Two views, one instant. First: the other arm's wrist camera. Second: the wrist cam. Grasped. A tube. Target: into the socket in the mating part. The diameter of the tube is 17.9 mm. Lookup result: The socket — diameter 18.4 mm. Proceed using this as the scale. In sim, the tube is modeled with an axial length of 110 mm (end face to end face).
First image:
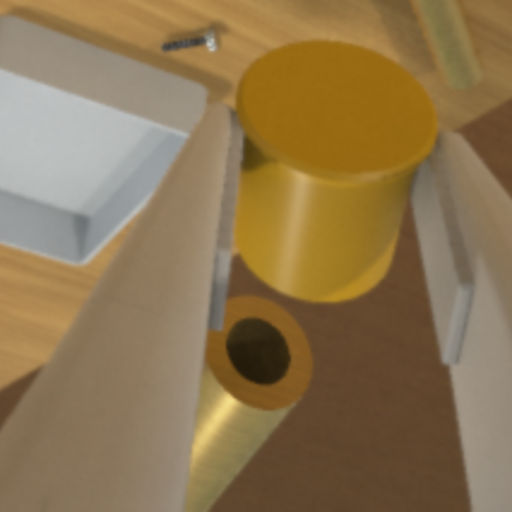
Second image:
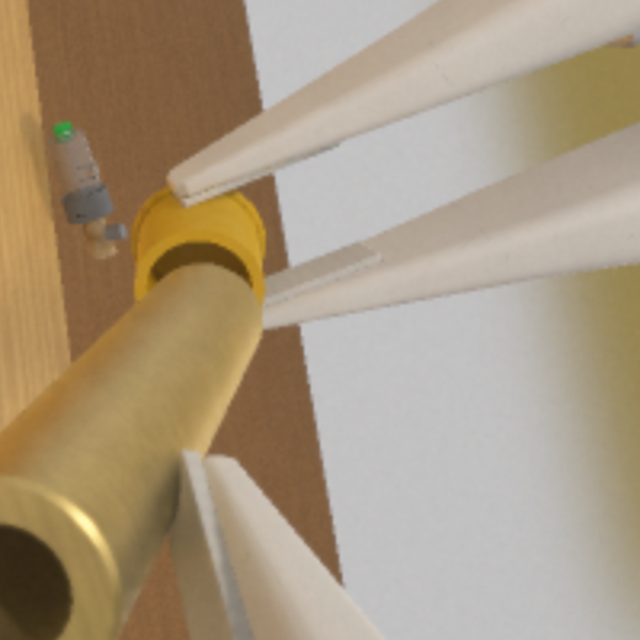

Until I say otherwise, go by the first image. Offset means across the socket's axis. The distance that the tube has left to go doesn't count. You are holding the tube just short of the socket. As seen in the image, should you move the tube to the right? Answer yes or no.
Yes
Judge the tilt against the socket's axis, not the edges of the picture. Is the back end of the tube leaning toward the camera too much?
No
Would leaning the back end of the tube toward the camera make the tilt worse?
No
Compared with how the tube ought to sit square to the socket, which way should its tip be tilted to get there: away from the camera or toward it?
Away from the camera
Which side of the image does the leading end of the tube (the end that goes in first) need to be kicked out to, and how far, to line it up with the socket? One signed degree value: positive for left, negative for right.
15°
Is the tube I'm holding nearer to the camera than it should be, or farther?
It's nearer than it should be.
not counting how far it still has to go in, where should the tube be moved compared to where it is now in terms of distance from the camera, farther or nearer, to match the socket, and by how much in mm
farther, 2.8 mm
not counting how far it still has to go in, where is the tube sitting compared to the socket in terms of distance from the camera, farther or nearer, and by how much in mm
nearer, 2.8 mm
